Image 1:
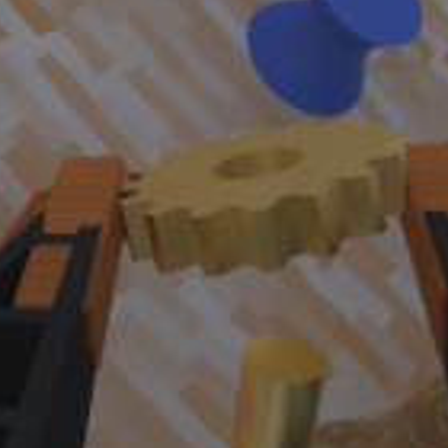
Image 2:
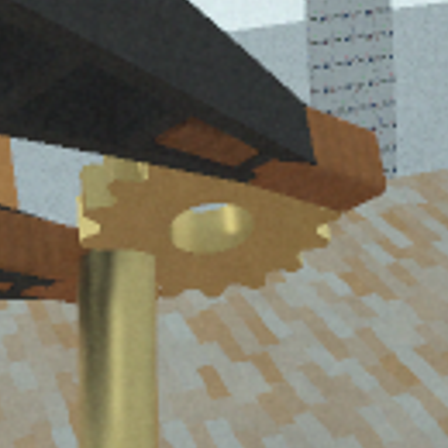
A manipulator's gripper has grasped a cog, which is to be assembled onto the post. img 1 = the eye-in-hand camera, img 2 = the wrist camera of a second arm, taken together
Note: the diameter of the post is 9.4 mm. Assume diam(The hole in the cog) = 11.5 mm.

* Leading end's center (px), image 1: x=269, y=217
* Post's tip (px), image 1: x=284, y=358
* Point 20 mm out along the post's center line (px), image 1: x=305, y=201
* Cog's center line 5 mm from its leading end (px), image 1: x=261, y=179
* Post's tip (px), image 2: x=116, y=260
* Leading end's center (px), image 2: x=211, y=229
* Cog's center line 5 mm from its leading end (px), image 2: x=206, y=199
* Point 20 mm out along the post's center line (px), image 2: x=114, y=106
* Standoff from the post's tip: 7.9 mm
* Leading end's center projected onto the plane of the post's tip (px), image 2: x=213, y=286
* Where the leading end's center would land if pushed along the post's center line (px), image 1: x=263, y=272

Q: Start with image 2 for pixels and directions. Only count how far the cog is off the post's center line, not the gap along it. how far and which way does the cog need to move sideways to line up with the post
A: 12.1 mm left

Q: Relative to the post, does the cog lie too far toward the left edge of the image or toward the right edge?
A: It lies too far toward the right edge.

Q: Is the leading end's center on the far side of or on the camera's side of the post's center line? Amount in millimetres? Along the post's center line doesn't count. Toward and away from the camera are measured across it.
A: 14.2 mm to the far side

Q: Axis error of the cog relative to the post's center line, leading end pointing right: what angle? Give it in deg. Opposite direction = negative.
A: 5

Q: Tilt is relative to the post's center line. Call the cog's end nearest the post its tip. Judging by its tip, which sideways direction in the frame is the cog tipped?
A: Right

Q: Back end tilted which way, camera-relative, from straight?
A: Away from the camera.
